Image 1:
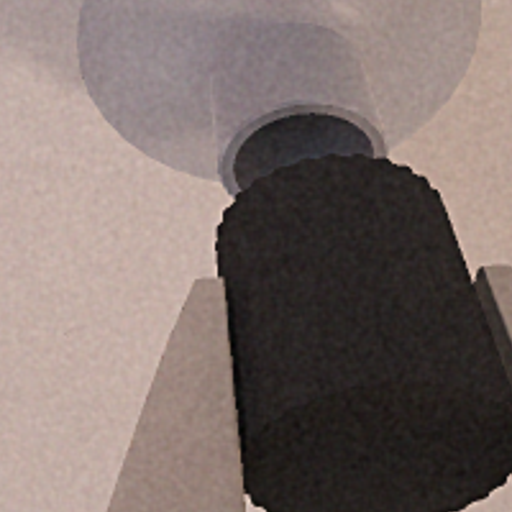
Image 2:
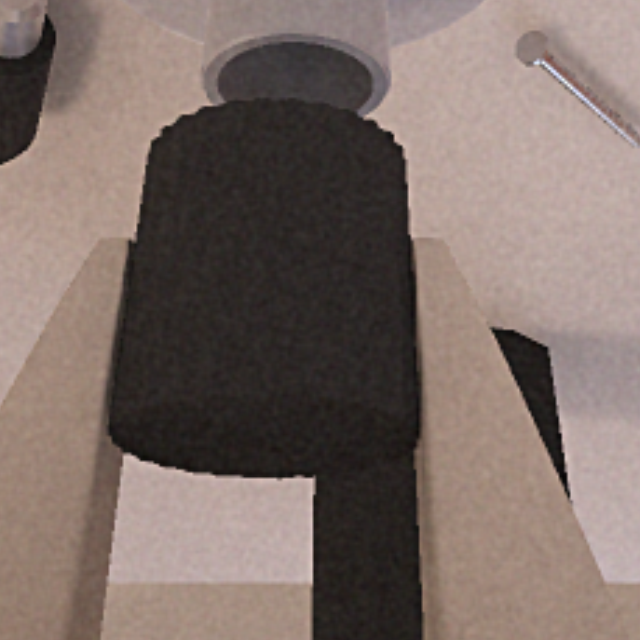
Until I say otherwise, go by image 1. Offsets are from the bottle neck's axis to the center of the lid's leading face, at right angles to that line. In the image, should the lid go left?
Yes
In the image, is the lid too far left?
No
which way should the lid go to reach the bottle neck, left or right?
left
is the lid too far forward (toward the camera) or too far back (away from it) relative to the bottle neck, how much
too far back, 1.4 mm
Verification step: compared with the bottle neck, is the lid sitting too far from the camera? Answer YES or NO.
YES
